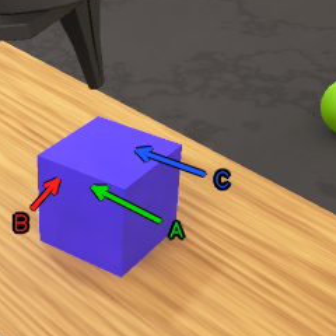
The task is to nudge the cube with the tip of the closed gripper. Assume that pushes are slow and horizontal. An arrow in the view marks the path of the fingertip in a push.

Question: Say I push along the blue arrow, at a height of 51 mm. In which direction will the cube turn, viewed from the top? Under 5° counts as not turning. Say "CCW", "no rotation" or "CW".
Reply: CCW
